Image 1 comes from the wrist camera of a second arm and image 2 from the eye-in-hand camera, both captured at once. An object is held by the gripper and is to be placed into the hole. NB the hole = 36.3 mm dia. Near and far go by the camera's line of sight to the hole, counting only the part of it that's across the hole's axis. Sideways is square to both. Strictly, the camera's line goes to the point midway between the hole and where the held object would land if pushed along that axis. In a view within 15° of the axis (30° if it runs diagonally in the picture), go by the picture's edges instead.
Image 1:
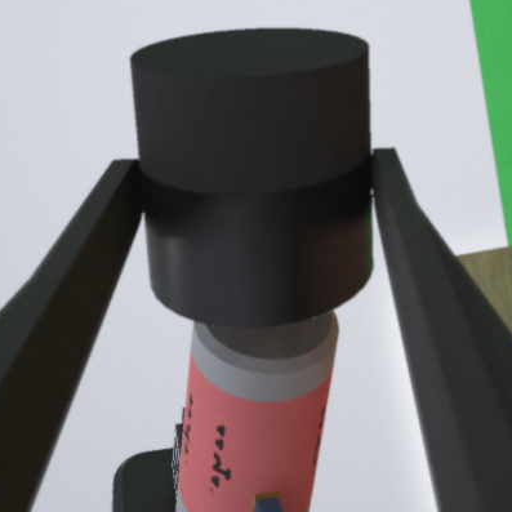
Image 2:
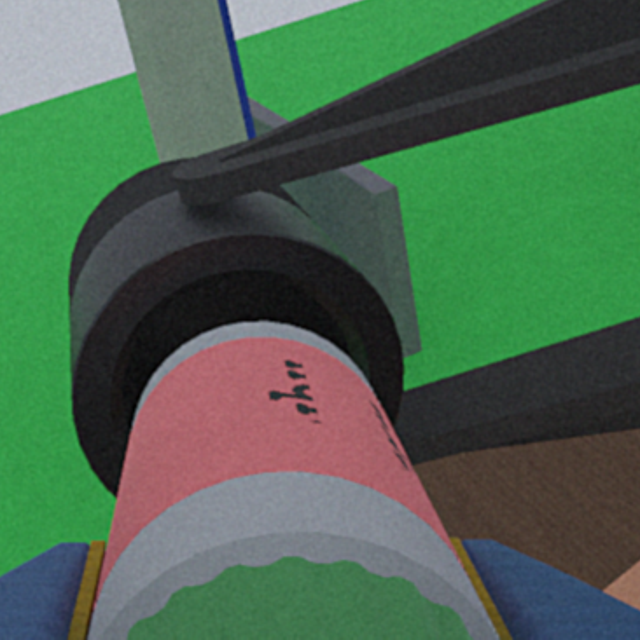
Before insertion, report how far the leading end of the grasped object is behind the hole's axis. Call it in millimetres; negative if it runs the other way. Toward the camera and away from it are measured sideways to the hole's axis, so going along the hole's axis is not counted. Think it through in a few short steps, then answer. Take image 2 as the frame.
Image 2: leading end at (257, 438), hole at (241, 393)
Image 1: leading end at (268, 312), hole at (262, 264)
Let g be the gap along the axis, d the offset away from image 2's camera, and s the offset to the right in image 2
s ≈ -0.3 mm
In image 2 it looks 6.5 mm out along the axis: 0.48 g + 0.88 d = 6.5
In image 1 it looks 11.0 mm out along the axis: 0.88 g + 0.07 d + 0.47 s = 11.0
Solving: g = 12.6 mm, d = 0.5 mm
Answer: 0.5
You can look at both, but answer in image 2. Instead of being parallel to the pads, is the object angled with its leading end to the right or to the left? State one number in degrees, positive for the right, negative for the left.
0
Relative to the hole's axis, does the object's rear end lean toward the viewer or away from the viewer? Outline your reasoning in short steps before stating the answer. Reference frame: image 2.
If it were straight, the object would be seen about 31° from end-on
It's seen about 22° from end-on
Its rear end leans 31 - 22 = 9° toward the viewer, so its leading end points away from the viewer
Answer: Toward
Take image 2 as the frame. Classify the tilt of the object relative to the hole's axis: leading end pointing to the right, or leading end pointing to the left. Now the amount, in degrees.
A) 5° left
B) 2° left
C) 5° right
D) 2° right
C
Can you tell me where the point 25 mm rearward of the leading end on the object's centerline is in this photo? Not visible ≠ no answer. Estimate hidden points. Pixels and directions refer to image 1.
(257, 396)
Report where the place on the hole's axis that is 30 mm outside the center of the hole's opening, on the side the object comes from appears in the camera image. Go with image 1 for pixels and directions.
(269, 378)
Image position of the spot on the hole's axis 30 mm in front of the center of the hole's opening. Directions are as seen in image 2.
(285, 503)
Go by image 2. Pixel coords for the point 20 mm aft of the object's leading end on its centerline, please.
(265, 501)
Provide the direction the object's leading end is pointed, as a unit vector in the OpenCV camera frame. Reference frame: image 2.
[0.01, -0.16, 0.99]
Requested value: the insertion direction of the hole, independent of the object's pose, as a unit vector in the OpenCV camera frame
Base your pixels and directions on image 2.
[-0.13, -0.28, 0.95]
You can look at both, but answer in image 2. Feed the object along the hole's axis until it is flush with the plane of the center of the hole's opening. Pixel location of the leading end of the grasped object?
(241, 397)
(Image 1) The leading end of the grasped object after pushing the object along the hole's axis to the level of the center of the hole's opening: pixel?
(265, 264)
